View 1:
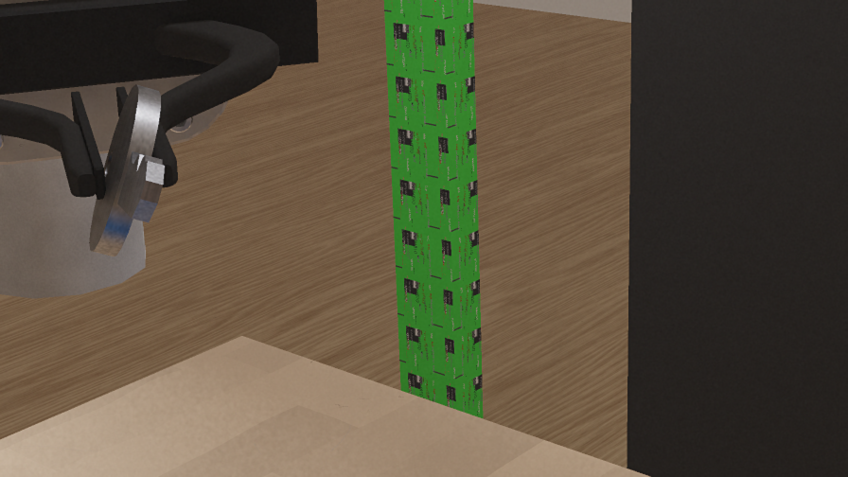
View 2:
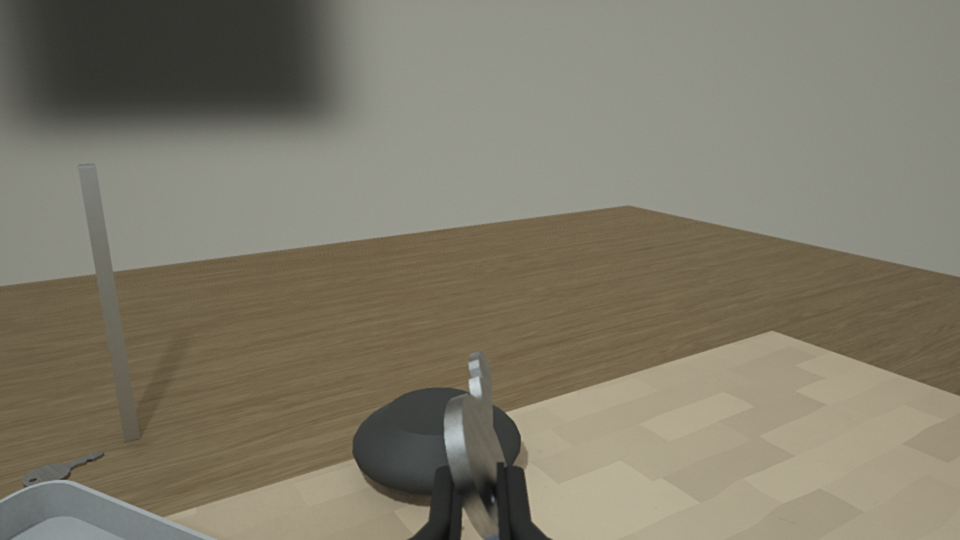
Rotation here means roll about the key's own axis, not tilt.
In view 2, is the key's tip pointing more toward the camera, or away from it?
away

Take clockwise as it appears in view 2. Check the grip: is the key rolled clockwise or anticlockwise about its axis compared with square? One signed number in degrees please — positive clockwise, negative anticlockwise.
-22

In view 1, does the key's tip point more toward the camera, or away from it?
toward

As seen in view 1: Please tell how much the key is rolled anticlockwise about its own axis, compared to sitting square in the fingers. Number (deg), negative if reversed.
-22
